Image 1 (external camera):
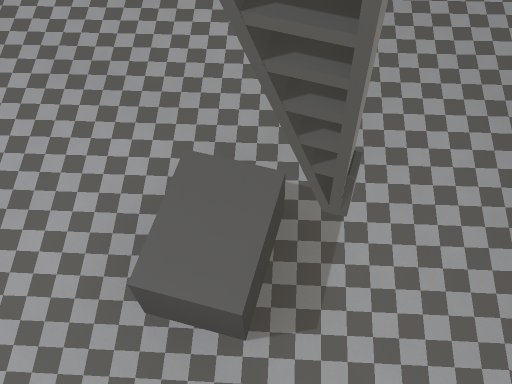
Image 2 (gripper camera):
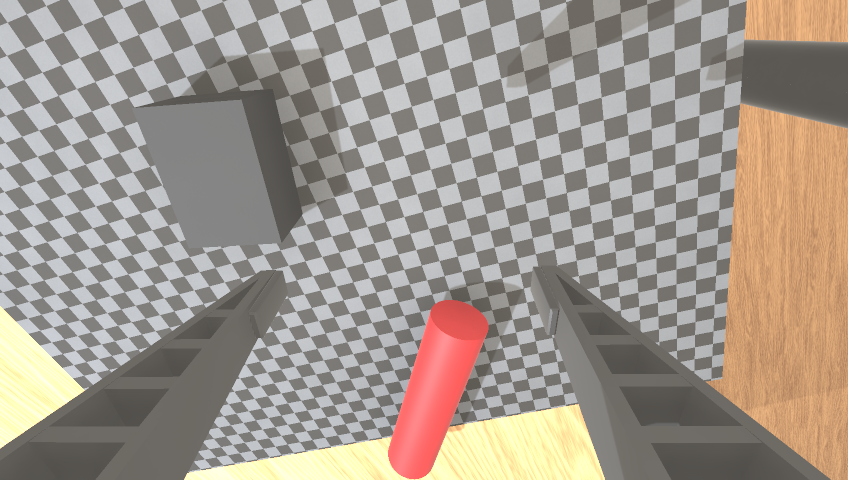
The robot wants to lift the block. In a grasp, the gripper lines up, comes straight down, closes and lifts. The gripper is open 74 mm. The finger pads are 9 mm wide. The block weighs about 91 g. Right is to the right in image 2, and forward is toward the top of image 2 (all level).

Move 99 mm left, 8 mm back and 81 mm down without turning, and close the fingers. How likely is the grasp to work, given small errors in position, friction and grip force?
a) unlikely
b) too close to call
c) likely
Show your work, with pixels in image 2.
Open fingertips: (147, 202) and (292, 198)
Their height above the table: 17 mm
Way in: clear.
The fingers overlap it by 17 mm from their tips.
Width at the pads: 46 mm
Once gripped, the pads press on it head-on.
Weight: about 91 g
Center of mass: (230, 169), 16 mm horizontally from the middle of where it's gripped
The pads can hold that.
Answer: c

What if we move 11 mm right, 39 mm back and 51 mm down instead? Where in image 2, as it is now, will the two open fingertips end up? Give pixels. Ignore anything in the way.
(360, 290) and (520, 287)

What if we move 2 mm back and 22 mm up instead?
(259, 336) and (548, 333)

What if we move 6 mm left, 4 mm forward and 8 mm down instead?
(272, 257) and (506, 252)

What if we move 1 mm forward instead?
(285, 280) and (531, 276)
